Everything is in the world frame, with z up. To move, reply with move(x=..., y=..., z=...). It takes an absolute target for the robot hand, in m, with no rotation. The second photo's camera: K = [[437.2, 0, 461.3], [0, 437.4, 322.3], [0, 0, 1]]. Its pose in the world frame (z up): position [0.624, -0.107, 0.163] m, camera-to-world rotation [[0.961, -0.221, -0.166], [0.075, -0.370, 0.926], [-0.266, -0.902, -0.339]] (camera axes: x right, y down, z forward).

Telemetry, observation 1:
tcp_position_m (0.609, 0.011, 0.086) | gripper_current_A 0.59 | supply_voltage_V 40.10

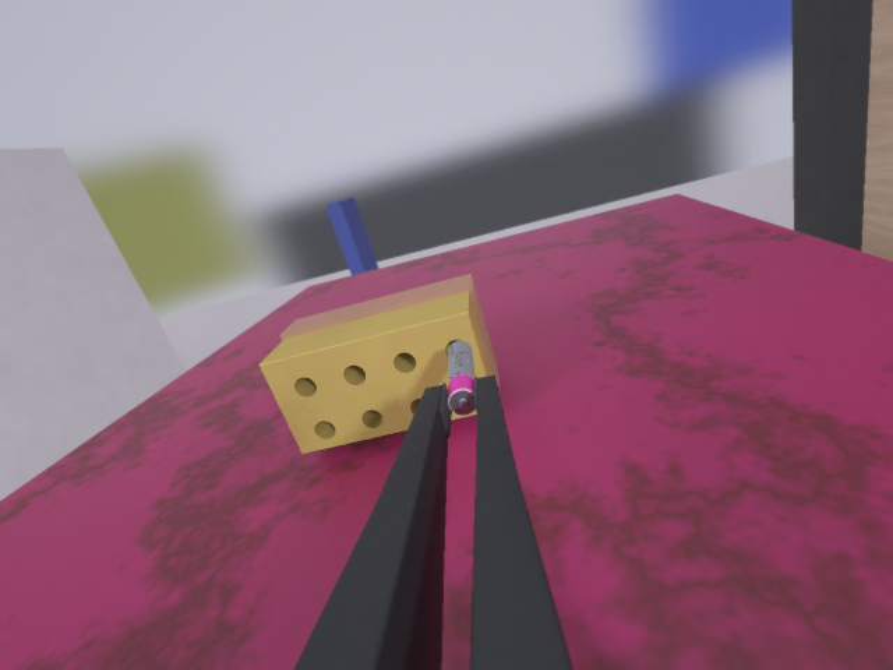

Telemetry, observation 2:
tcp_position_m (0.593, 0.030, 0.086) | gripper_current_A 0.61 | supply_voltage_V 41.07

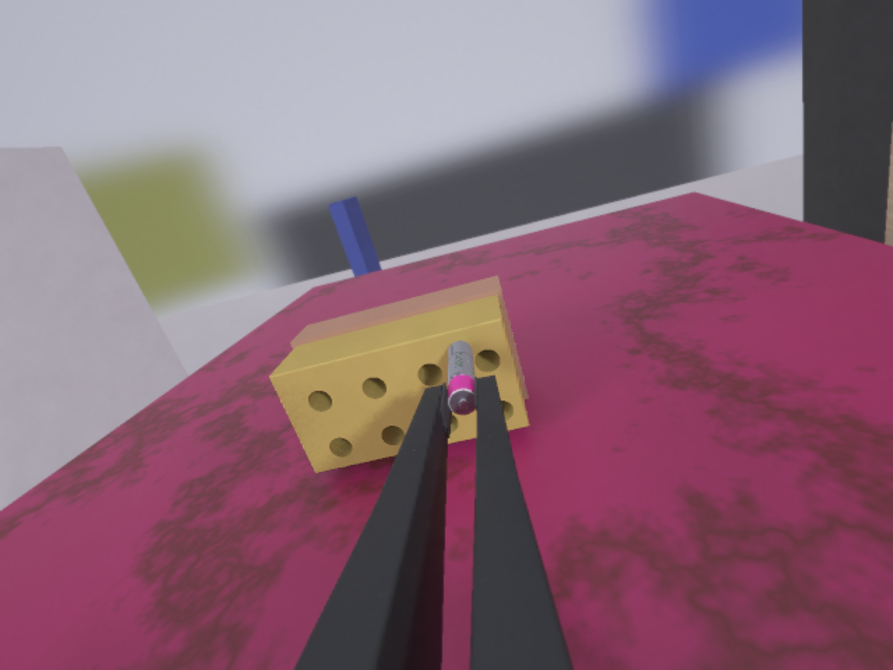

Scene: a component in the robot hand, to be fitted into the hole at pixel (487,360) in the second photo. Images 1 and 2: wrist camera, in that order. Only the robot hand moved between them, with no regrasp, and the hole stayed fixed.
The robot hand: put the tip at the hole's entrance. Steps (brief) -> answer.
Now at (0.593, 0.030, 0.086)
Move by (0.010, 0.002, -0.009)
x: 0.593 + 0.010 = 0.603
y: 0.030 + 0.002 = 0.032
z: 0.086 - 0.009 = 0.077
Answer: move(x=0.603, y=0.032, z=0.077)
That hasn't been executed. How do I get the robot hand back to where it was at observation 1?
move(x=0.609, y=0.011, z=0.086)
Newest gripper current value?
0.61 A
